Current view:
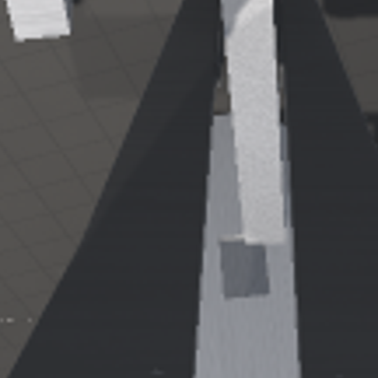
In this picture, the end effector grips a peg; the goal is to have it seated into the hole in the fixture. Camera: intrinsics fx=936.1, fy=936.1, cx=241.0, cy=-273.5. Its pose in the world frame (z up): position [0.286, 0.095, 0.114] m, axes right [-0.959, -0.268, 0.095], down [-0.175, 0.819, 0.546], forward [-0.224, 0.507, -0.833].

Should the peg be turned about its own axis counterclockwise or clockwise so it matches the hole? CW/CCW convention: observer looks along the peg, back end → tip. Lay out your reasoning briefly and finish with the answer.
Across its tip, its midline runs from [245, 215] to [284, 215]
Matched to the hole, that would run from [245, 217] to [284, 212]
So it's rolled about 6° clockwise
Final answer: counterclockwise
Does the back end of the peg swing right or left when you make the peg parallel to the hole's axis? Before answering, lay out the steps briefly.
Tip at [264, 215]
50 mm back along its center line: [253, 56]
If it were straight, that would be at [268, 55]
The difference has a component of 15.7 px left
At about 5.81 px/mm, that's 15.7 / 5.81 = 2.7 mm
Its back end leans asin(2.7 / 50) = 3° that way, so its tip points right
Final answer: right
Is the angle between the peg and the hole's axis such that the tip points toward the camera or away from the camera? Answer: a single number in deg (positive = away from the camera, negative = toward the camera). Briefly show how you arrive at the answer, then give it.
If it were straight, the peg would be seen about 29° from end-on
It's seen about 29° from end-on
Its back end leans 29 - 29 = 0°
Final answer: 0
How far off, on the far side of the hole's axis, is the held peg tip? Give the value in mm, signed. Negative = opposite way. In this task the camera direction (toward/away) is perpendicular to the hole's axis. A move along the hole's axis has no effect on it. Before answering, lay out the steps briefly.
Tip at [264, 215], hole at [244, 265]
Gap along the axis ≈ 12.2 mm
Pushed straight in, it lands at [263, 247]
Its miss has a component of 18.1 px away from the camera
Scale that way ≈ 4.93 px/mm
Offset = 18.1 / 4.93 = 3.7 mm
Final answer: 3.7
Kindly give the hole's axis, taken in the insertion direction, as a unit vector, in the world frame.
[-0.27, 0.96, 0.00]
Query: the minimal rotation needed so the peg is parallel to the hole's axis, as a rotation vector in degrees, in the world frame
[0, 0, -3]
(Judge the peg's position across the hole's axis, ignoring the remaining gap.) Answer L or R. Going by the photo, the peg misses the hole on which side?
R
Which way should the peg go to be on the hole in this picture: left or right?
left
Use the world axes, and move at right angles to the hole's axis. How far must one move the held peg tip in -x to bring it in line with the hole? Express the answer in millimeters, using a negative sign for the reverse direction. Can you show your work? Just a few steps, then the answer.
Move right ≈ -4.0 mm, along [-0.96, -0.27, 0.12]
Move away from the camera ≈ -3.7 mm, along [-0.12, -0.03, -0.99]
x: -4.0 × -0.96 + -3.7 × -0.12 = 4.3 mm
Final answer: -4.3
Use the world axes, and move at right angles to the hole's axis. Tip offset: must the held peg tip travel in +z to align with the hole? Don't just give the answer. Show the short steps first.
Move right ≈ -4.0 mm, along [-0.96, -0.27, 0.12]
Move away from the camera ≈ -3.7 mm, along [-0.12, -0.03, -0.99]
z: -4.0 × 0.12 + -3.7 × -0.99 = 3.2 mm
Final answer: yes
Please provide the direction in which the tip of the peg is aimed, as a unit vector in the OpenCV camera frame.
[0.05, 0.83, 0.55]
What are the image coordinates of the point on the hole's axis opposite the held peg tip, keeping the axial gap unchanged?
[244, 233]
